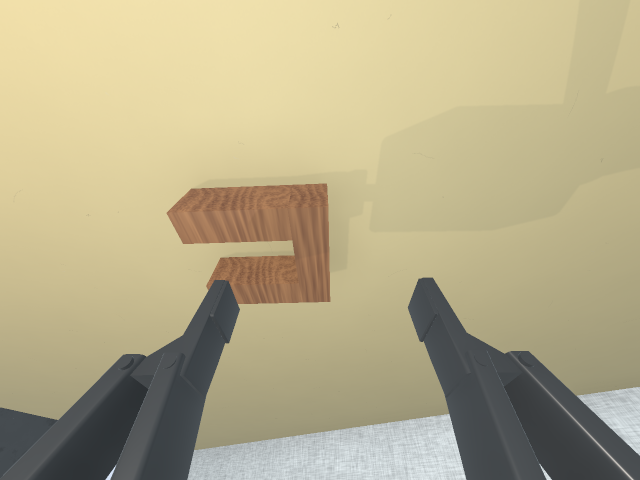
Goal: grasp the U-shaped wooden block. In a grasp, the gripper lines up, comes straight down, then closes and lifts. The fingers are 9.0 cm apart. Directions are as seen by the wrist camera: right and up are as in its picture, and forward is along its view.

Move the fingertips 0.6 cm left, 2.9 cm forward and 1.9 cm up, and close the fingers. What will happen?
It's held firmly, and lifts cleanly.

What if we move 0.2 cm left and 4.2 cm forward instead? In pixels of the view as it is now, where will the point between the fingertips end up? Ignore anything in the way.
(318, 279)

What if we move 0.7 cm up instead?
(323, 279)
